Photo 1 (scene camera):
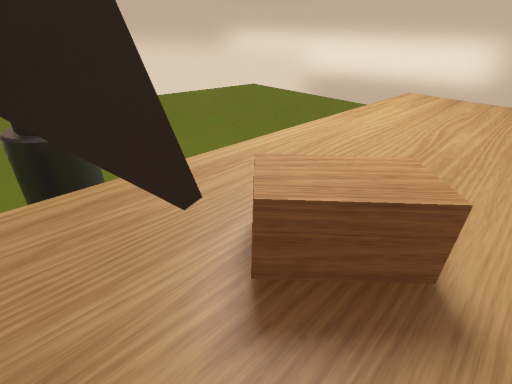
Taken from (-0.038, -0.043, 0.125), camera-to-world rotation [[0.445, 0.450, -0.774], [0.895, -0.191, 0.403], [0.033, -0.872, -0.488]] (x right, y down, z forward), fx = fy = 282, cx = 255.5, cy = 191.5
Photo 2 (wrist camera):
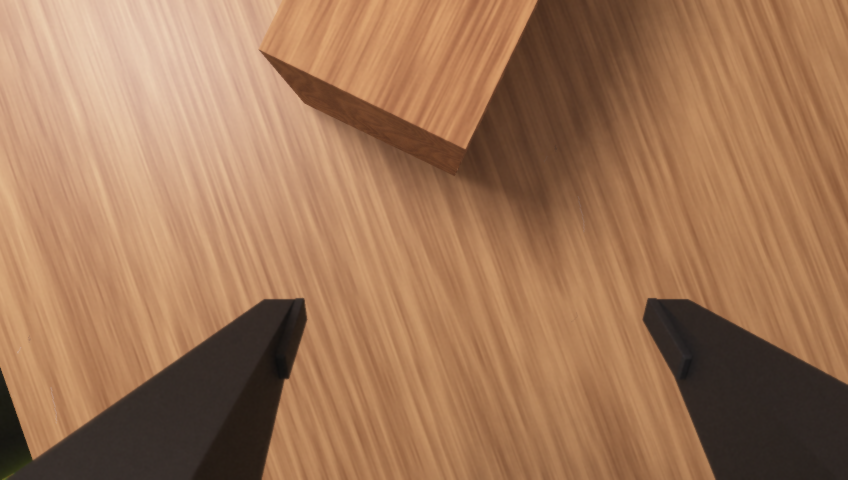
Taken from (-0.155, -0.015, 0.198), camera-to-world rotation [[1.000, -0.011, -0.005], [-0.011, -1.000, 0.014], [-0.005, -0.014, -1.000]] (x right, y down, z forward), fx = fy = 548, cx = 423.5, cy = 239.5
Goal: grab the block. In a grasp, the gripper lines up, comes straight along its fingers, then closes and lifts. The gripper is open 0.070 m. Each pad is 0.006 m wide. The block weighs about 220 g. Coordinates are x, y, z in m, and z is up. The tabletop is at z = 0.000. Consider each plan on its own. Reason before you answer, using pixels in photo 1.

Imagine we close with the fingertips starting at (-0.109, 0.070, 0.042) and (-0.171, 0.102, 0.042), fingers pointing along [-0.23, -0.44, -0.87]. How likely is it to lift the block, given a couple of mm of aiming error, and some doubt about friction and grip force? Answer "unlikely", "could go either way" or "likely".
Open fingertips: (390, 229) and (351, 170)
Their height above the table: 0.042 m
Way in: clear.
The fingers overlap it by 0.016 m from their tips.
Width at the pads: 0.060 m
Once gripped, the pads press on it head-on.
Weight: about 220 g
Center of mass: (338, 213)
The pads can hold that.
Answer: likely

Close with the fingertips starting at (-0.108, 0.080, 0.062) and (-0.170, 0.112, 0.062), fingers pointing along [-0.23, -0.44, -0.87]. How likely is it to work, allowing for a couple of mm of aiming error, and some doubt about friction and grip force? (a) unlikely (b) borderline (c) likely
Open fingertips: (419, 191) and (369, 142)
Their height above the table: 0.062 m
Way in: clear.
Between the pads: nothing. They close 0.007 m short of it.
Answer: a

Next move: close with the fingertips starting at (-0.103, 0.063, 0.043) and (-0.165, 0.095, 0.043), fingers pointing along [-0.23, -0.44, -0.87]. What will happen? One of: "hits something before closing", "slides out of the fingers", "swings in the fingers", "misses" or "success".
Open fingertips: (390, 239) and (349, 174)
Their height above the table: 0.043 m
Way in: a finger hits the block at (367, 159).
Answer: hits something before closing
